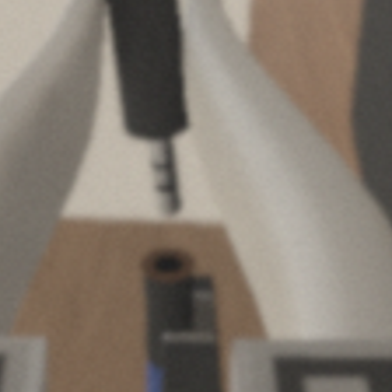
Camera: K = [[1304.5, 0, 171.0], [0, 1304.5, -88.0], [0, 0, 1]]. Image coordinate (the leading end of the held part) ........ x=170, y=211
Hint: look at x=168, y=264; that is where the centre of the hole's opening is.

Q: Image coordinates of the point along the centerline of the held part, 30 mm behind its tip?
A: x=144, y=15

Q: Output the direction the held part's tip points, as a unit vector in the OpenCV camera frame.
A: [0.11, 0.93, 0.34]

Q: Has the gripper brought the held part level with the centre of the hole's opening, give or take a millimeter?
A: No

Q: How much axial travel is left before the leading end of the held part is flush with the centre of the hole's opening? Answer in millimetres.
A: 6 mm

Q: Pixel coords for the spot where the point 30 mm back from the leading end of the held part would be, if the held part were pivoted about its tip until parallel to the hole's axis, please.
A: x=165, y=14

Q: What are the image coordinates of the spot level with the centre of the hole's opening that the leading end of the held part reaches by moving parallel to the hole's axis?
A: x=171, y=246

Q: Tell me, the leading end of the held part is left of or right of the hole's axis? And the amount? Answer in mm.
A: 0 mm

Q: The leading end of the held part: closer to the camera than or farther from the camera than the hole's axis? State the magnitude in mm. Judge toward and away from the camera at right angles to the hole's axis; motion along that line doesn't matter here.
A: Farther, 4 mm

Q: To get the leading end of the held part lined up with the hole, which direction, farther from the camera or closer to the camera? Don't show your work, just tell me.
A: Closer

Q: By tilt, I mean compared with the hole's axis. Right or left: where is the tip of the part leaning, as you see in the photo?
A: right
